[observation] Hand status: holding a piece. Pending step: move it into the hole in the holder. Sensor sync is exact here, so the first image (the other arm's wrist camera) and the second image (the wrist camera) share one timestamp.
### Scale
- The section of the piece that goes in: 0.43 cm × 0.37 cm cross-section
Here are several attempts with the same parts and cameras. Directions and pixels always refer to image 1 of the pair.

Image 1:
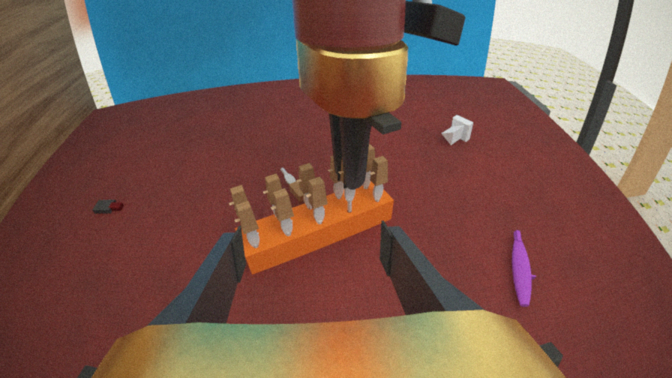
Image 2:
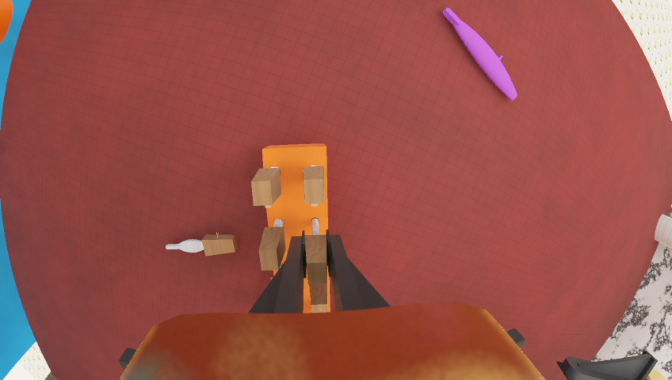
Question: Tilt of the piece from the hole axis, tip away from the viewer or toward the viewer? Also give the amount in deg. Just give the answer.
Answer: Toward, 0.2°

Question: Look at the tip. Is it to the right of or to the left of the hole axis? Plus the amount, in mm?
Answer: 0 mm

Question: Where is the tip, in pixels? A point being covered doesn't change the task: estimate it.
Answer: (349, 210)

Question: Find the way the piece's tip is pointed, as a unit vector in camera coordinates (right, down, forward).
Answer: [0.02, 0.76, 0.65]

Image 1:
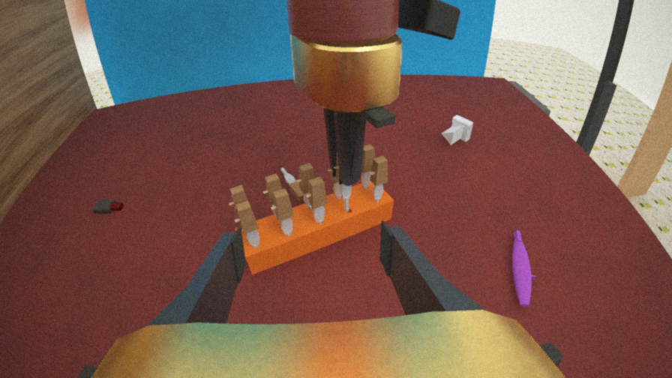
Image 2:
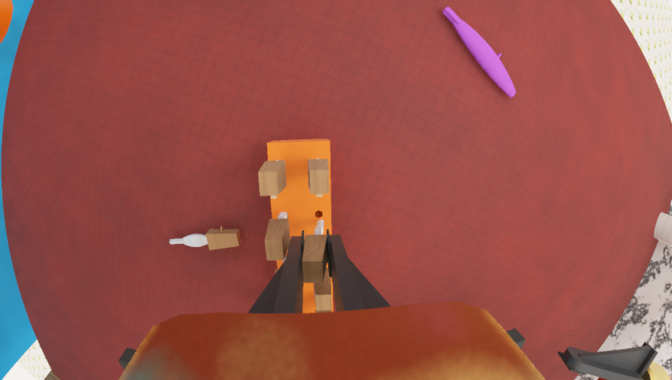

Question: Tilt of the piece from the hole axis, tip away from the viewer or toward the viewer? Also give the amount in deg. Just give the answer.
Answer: Toward, 5.1°

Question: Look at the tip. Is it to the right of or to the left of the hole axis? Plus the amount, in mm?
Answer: Left, 3 mm

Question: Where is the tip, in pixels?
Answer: (346, 209)

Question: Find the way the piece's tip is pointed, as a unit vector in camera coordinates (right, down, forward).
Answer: [0.04, 0.81, 0.58]

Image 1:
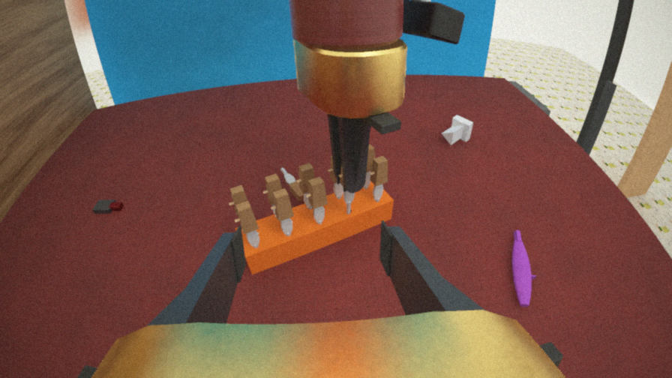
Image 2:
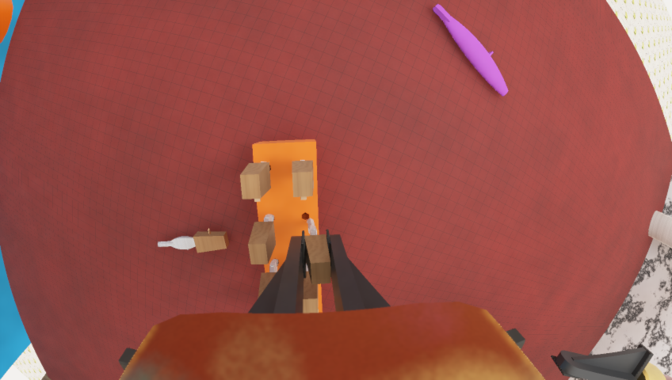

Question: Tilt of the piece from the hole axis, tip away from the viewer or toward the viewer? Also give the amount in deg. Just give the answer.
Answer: Away, 2.4°

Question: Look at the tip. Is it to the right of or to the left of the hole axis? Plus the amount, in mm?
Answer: Left, 1 mm

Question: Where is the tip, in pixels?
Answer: (348, 212)

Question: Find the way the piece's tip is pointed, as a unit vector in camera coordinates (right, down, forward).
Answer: [0.00, 0.73, 0.68]

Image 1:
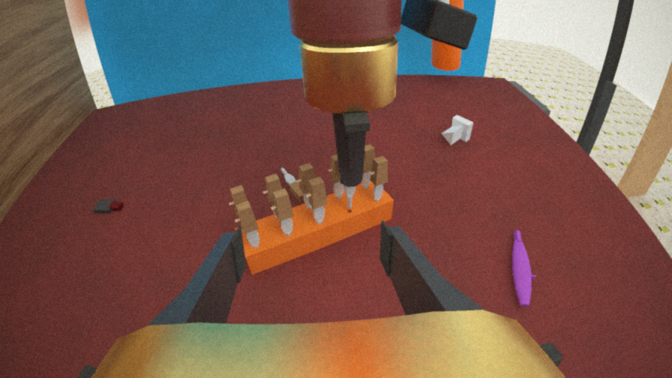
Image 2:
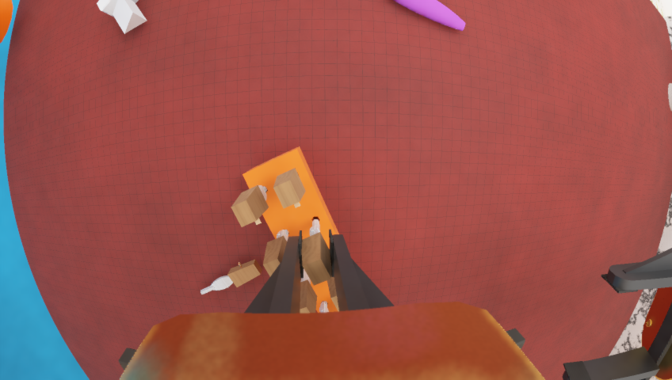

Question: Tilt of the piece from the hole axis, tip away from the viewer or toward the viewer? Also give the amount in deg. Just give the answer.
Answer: 0.0°

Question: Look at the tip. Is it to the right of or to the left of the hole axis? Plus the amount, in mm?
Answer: 0 mm

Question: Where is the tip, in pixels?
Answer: (349, 207)

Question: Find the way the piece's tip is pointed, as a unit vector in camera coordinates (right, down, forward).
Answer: [0.02, 0.76, 0.65]

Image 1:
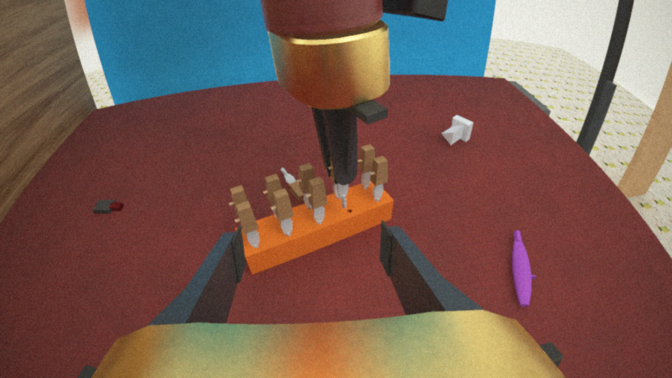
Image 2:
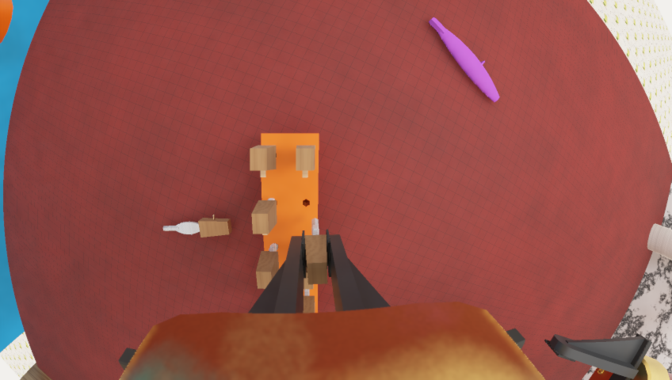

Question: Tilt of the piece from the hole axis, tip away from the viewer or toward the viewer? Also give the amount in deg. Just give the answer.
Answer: Away, 1.9°

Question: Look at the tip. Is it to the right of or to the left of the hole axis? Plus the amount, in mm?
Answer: Left, 4 mm

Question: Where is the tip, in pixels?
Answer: (344, 206)

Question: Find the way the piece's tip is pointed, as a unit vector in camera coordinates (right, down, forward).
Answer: [0.09, 0.73, 0.67]
